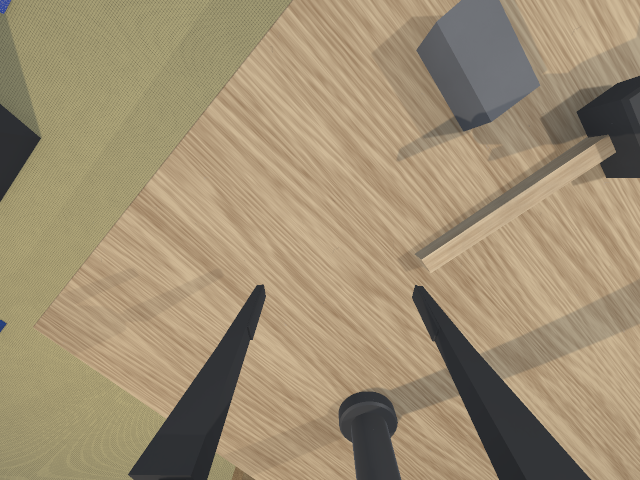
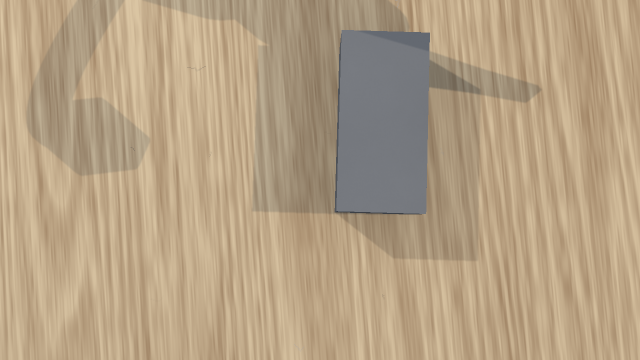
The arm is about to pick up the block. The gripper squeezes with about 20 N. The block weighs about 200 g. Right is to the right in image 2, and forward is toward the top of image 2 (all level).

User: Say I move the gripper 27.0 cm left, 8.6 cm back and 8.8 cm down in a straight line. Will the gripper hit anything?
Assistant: No
